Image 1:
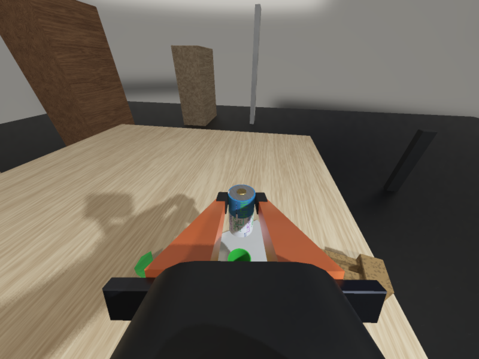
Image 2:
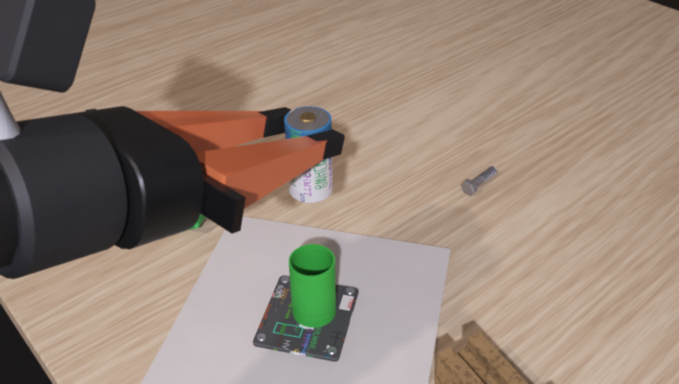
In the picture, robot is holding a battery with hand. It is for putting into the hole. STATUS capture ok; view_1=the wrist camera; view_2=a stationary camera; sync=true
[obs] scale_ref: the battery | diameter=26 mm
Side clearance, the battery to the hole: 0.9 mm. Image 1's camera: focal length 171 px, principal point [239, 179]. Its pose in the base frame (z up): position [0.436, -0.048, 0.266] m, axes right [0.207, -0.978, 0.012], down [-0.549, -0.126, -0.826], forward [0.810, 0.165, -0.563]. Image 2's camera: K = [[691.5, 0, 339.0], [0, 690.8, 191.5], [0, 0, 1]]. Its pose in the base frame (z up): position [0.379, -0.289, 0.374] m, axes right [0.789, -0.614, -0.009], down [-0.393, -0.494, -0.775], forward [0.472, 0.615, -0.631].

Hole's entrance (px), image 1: [239, 258]
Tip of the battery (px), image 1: [240, 227]
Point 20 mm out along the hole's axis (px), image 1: [239, 249]
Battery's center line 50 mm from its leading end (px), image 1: [241, 192]
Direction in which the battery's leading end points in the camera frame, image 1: [-0.01, 0.83, 0.56]
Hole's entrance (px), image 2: [311, 260]
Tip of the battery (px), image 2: [311, 189]
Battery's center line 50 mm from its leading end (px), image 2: [307, 118]
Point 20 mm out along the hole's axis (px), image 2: [310, 237]
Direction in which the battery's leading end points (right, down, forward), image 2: [0.01, 0.78, 0.63]
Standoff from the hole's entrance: 58.7 mm
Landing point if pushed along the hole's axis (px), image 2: [314, 259]
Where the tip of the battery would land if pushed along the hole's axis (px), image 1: [240, 257]
